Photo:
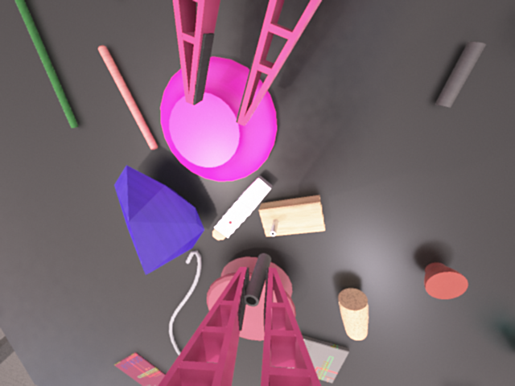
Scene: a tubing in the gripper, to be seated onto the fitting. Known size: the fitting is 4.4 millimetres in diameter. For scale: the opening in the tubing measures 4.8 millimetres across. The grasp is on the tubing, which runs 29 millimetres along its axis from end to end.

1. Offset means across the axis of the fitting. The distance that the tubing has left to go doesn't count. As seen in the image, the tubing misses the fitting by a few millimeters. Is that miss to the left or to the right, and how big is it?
To the left, 1.2 mm
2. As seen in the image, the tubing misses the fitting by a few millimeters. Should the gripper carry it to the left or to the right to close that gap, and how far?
To the right, 1.2 mm
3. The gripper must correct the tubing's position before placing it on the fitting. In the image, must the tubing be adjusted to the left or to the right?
To the right
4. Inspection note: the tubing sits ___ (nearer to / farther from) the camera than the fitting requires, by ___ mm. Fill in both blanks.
Nearer to, 1.3 mm
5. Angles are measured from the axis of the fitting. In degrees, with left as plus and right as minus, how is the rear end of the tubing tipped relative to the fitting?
+3°
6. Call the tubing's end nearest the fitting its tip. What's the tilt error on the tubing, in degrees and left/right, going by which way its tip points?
3° right
